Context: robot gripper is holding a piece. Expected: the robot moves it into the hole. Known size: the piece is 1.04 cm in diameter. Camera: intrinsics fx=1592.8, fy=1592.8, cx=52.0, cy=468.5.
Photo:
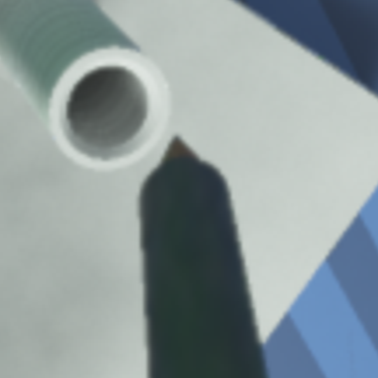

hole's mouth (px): (110, 109)
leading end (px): (176, 138)
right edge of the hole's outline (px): (151, 107)
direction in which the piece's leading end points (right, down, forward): [0.03, -0.48, 0.88]
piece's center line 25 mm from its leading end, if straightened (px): (239, 209)
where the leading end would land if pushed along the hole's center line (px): (157, 117)
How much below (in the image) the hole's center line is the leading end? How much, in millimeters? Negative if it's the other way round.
1.5
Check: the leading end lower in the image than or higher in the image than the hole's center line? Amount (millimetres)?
1.5 mm lower
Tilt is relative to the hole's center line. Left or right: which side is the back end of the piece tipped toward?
Left
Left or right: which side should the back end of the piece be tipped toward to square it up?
Right
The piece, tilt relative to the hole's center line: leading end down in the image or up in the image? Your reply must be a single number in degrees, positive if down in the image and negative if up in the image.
2
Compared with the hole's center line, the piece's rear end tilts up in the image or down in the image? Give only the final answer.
up
